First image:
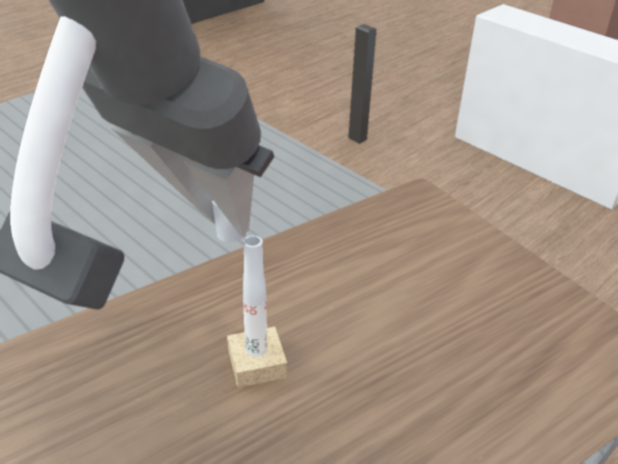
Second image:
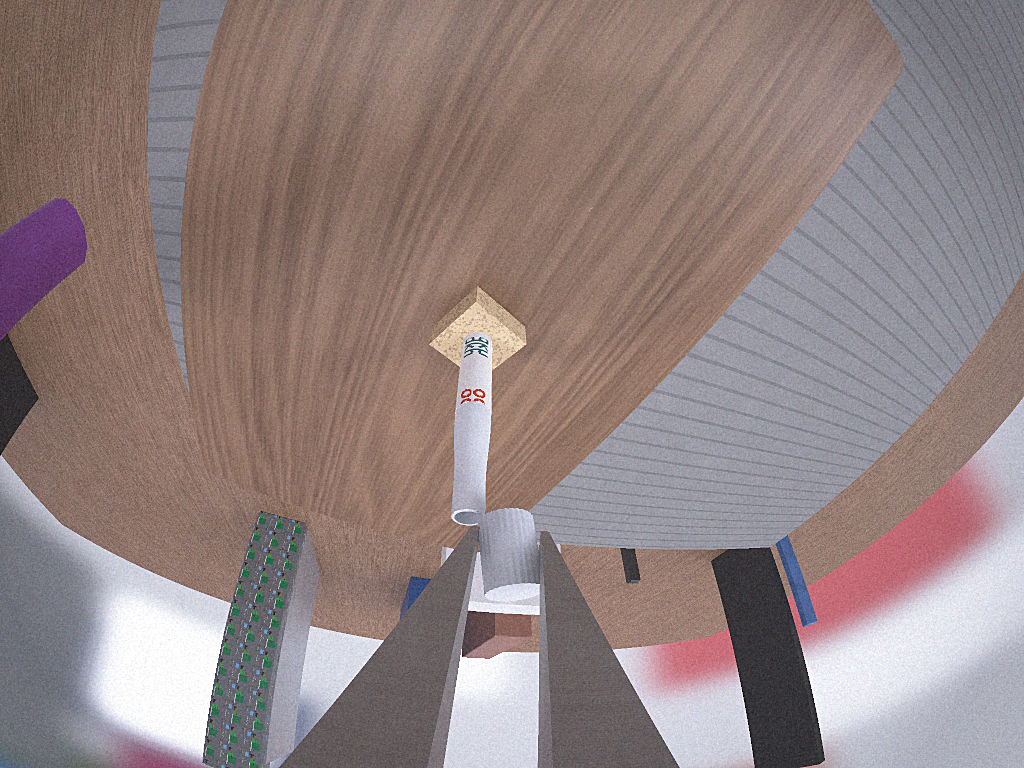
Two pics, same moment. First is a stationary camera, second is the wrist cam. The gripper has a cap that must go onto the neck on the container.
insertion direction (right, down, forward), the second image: [-0.03, -0.67, 0.74]
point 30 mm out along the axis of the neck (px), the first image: [251, 200]
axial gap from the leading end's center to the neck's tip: 0.0033 m
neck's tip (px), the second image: [468, 518]
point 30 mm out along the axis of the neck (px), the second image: [465, 603]
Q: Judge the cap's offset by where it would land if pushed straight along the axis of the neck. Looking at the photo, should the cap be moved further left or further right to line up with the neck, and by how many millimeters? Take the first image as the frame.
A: Further right, 12.2 mm
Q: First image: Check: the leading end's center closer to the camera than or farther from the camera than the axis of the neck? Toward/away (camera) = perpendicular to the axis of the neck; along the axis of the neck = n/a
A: farther
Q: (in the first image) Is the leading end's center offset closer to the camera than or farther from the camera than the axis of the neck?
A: farther
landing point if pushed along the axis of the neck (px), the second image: [505, 512]
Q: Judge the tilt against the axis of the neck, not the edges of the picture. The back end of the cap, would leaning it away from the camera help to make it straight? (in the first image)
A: No
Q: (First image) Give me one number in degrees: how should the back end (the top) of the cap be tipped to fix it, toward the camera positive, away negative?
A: +4.2°
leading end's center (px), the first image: [232, 233]
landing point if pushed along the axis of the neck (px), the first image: [232, 237]
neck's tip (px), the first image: [252, 241]
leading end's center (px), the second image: [505, 521]
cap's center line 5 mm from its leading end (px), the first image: [231, 226]
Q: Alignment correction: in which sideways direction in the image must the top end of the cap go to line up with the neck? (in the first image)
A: Right
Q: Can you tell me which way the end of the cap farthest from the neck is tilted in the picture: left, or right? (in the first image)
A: Left
